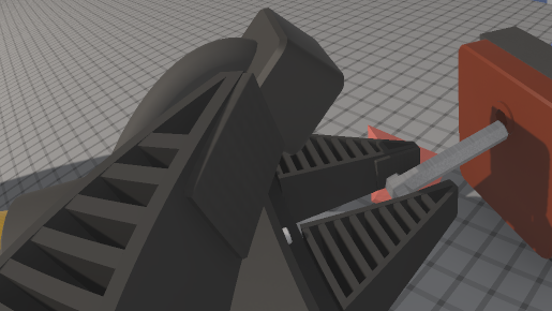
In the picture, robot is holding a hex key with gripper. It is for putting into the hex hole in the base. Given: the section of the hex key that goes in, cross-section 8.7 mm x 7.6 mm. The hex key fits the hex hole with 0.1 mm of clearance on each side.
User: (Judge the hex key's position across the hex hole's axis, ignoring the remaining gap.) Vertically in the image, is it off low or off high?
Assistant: Low
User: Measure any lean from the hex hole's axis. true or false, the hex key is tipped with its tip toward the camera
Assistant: true
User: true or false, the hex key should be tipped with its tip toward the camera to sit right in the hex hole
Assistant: false
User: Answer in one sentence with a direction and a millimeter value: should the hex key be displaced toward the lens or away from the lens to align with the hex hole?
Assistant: It should be displaced 4.3 mm away from the lens.
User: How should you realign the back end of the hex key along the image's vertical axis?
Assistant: Tilt it up
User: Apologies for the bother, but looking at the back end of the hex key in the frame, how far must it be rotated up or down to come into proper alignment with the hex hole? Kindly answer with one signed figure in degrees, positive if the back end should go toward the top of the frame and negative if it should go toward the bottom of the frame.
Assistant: +9°
